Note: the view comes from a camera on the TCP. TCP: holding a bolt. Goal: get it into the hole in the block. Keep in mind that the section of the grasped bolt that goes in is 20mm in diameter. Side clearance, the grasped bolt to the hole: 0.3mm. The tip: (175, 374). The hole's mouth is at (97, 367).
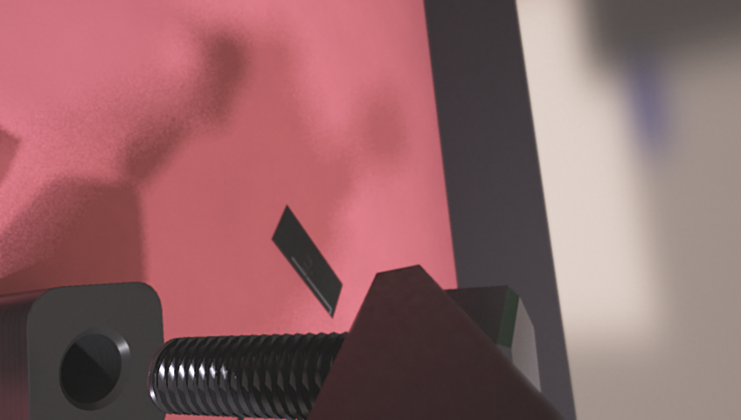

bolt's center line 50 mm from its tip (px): (342, 376)
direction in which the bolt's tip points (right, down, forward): [-0.91, 0.12, 0.41]
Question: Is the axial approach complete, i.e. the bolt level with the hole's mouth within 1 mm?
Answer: no
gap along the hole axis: 38.4 mm
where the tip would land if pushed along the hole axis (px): (77, 377)
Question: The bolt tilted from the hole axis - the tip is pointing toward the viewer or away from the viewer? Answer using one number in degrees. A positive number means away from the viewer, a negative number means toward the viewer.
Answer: -1
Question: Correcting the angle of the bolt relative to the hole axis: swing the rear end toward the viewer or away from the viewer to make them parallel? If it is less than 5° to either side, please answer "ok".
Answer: ok
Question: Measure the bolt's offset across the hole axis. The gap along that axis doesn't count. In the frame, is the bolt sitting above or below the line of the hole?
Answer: Below
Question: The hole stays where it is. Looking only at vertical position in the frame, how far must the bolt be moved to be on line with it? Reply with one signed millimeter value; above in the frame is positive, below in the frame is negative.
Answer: +2.6 mm
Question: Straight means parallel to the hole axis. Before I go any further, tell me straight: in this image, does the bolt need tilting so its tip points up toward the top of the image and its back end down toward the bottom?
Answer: No
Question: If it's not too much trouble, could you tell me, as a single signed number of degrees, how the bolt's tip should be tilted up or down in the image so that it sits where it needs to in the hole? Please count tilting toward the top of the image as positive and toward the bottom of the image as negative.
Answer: -2°
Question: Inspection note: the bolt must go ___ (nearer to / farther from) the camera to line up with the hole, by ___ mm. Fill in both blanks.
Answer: Farther from, 6.3 mm
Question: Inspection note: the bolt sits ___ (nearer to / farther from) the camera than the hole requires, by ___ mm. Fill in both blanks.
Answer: Nearer to, 6.3 mm
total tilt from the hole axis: 2°
